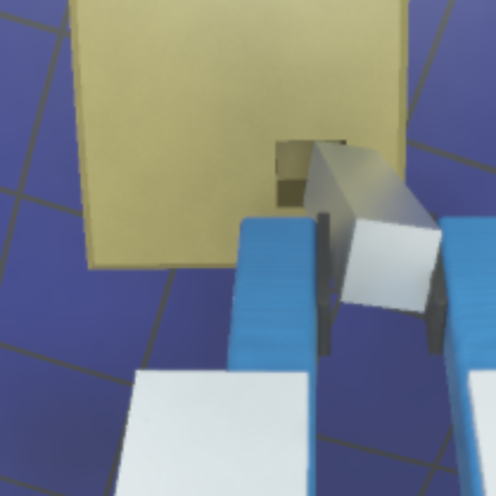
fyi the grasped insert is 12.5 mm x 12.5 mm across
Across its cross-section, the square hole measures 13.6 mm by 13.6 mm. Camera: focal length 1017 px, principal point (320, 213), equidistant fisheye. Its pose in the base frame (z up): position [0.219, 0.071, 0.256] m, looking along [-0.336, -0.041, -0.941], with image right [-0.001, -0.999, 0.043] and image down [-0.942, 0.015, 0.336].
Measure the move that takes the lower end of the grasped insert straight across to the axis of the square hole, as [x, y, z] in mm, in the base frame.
[0.3, 5.7, 0.0]
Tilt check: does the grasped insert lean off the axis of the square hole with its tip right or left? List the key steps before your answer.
Tip at (340, 176)
50 mm back along its center line: (387, 259)
If it were straight, that would be at (361, 279)
The difference has a component of 28.4 px right
At about 6.82 px/mm, that's 28.4 / 6.82 = 4.2 mm
Its tail end leans asin(4.2 / 50) = 5° that way, so its tip points left
Answer: left
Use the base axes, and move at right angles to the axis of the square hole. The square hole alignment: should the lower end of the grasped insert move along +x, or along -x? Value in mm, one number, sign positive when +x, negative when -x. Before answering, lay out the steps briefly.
Move right ≈ -5.6 mm, along [0.15, -0.99, 0.00]
Move to the far side ≈ -1.1 mm, along [-0.99, -0.15, 0.00]
x: -5.6 × 0.15 + -1.1 × -0.99 = 0.2 mm
Answer: 0.2
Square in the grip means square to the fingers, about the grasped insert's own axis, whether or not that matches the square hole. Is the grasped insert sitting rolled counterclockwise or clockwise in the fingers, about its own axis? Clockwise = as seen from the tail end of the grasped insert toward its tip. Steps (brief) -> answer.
Across its tip, its midline runs from (308, 171) to (371, 181)
Square in the fingers, that would run from (308, 177) to (372, 175)
So it's rolled about 10° clockwise
Answer: clockwise
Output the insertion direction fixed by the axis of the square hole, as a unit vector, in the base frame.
[0.00, 0.00, -1.00]
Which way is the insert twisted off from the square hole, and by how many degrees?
Clockwise, 11°
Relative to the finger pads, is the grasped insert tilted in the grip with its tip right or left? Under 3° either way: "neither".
left
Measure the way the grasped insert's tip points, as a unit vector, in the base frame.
[-0.06, 0.07, -1.00]
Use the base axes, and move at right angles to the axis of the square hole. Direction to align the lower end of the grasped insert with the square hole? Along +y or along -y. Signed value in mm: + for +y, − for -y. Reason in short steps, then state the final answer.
Move right ≈ -5.6 mm, along [0.15, -0.99, 0.00]
Move to the far side ≈ -1.1 mm, along [-0.99, -0.15, 0.00]
y: -5.6 × -0.99 + -1.1 × -0.15 = 5.7 mm
Answer: 5.7
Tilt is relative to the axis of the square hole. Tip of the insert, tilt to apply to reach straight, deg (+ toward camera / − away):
3°
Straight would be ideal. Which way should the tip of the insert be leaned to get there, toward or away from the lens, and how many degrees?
Toward the lens, 3°
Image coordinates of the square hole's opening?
(310, 174)
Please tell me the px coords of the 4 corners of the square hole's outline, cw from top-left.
(275, 140), (346, 139), (345, 206), (276, 207)
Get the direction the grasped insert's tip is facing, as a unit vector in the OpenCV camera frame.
[-0.12, -0.28, 0.95]
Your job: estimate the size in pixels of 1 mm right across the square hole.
5.2
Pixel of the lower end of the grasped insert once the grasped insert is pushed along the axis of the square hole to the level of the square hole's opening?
(340, 174)
